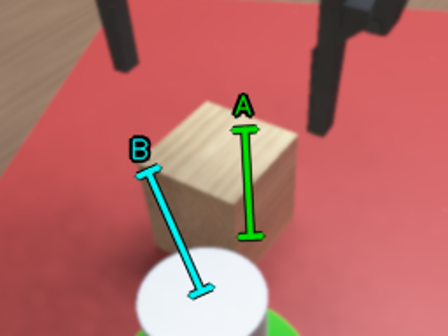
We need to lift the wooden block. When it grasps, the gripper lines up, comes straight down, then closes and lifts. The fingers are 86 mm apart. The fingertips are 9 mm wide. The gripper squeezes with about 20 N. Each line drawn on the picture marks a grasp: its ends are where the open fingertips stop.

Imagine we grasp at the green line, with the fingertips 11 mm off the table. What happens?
A finger hits the wooden block on the way in.
